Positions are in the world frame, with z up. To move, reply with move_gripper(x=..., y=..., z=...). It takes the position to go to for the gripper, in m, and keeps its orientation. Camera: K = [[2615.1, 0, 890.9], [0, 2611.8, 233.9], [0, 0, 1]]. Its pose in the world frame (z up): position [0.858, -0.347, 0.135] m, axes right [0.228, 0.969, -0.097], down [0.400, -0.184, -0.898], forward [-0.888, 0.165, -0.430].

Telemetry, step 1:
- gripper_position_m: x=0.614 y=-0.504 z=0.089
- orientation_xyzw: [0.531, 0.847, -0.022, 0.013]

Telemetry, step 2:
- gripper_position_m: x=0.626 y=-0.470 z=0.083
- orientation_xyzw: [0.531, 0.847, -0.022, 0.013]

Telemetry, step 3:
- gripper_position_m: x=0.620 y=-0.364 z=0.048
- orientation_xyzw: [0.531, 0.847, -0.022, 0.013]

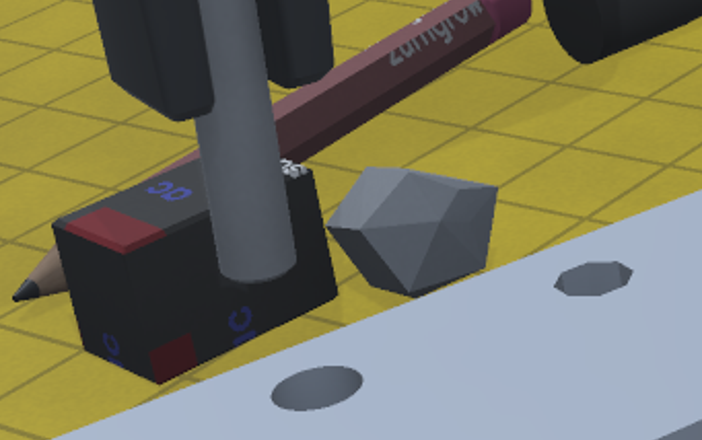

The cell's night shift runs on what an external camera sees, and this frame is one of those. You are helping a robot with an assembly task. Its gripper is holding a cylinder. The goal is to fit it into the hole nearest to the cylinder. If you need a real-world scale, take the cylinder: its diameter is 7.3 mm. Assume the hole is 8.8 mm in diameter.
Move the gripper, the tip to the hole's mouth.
move_gripper(x=0.627, y=-0.361, z=0.038)
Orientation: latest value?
[0.531, 0.847, -0.022, 0.013]
